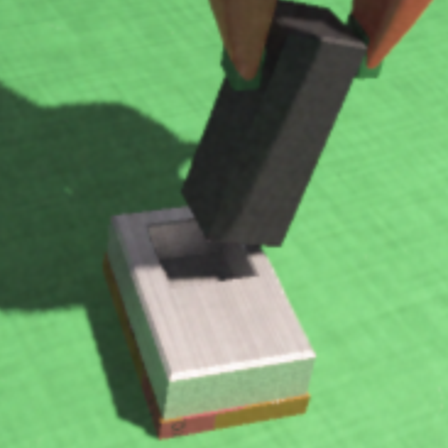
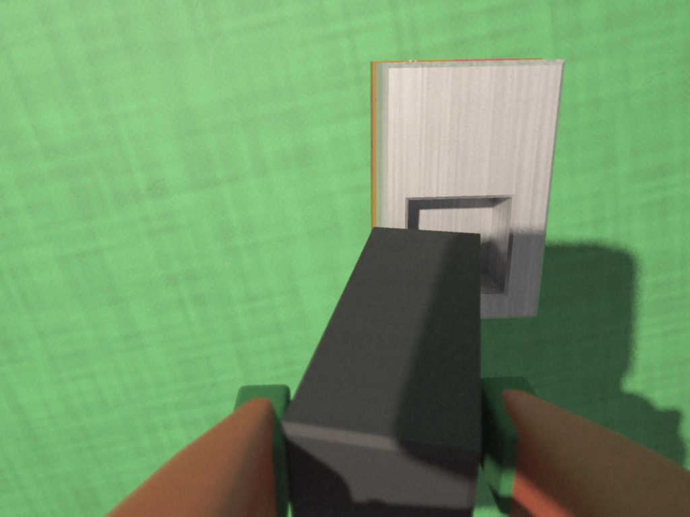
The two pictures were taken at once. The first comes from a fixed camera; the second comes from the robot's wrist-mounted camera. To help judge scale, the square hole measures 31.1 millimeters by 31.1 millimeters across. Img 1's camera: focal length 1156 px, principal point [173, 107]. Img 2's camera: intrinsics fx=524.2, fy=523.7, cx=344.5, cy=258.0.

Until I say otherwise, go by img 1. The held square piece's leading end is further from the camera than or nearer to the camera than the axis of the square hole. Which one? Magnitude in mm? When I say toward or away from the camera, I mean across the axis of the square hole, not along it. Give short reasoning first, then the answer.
Img 1: tip at [229, 221], square hole at [200, 249]
Img 2: tip at [424, 275], square hole at [458, 249]
Let g be the gap along the axis, d the offset away from img 1's camera, and s the offset to the right in img 1
s ≈ 8.4 mm
In img 1 it looks 11.3 mm out along the axis: 0.73 g + 0.69 d - 0.01 s = 11.3
In img 2 it looks -12.5 mm across the axis (right is positive): -0.88 d - 0.47 s = -12.5
Solving: g = 6.4 mm, d = 9.7 mm
Answer: 9.7 mm further

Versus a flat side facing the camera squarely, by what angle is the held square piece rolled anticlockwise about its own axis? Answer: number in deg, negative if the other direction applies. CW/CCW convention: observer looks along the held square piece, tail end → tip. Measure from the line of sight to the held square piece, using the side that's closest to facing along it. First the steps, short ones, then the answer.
Across its tip, its midline runs from [194, 218] to [262, 225]
Square to the camera, that would run from [193, 207] to [264, 236]
So it's rolled about 32° anticlockwise
Answer: 32

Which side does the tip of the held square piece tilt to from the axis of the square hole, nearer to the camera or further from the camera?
nearer

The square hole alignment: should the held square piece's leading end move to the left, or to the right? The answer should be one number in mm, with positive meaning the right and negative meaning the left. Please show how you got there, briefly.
Tip at [229, 221], square hole at [200, 249]
Gap along the axis ≈ 6.6 mm
Pushed straight in, it lands at [226, 235]
Its miss has a component of 23.3 px to the right
Scale that way ≈ 2.78 px/mm
Offset = 23.3 / 2.78 = 8.4 mm
Answer: -8.4
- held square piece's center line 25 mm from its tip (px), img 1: [252, 163]
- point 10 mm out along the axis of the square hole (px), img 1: [204, 228]
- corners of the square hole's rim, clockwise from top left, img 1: [147, 225], [228, 215], [256, 274], [171, 286]
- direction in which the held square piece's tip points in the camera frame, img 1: [-0.31, 0.86, 0.41]
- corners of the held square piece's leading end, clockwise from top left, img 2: [378, 229], [475, 235], [467, 319], [378, 310]
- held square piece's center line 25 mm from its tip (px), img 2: [414, 319]
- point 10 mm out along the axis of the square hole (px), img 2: [467, 260]
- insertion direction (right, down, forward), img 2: [-0.04, -0.33, 0.94]
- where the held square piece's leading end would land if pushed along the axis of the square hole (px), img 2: [420, 267]
